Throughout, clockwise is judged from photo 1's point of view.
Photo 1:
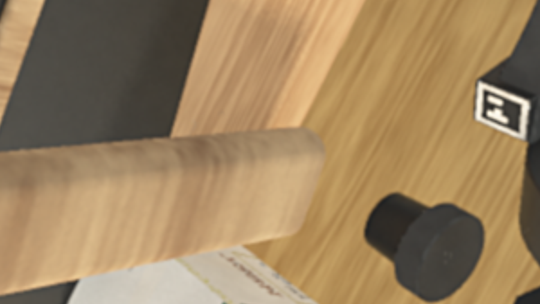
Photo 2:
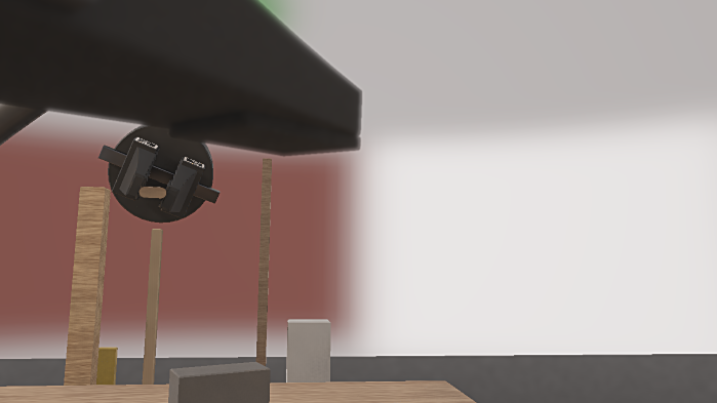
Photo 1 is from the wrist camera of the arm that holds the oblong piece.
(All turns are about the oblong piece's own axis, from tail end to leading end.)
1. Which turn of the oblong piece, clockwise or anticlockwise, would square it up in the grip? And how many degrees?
Anticlockwise, 19°

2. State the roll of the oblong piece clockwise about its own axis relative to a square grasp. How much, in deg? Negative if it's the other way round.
19

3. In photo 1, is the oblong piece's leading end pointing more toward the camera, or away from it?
Away
